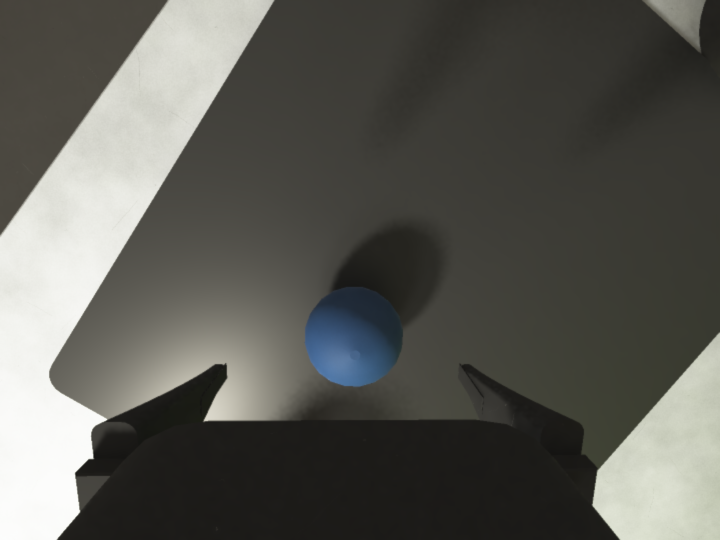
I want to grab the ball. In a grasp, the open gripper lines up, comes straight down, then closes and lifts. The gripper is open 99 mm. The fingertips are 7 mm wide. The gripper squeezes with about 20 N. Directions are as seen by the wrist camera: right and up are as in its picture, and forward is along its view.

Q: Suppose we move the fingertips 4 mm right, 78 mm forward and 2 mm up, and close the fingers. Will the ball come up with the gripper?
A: Yes.

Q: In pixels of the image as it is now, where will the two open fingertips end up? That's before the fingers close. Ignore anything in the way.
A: (276, 335) and (432, 336)

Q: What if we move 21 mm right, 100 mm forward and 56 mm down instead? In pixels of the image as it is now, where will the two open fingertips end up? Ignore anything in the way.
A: (308, 413) and (452, 413)

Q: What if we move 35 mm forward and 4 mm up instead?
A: (250, 344) and (441, 345)

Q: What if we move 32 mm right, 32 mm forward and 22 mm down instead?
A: (312, 398) and (505, 398)
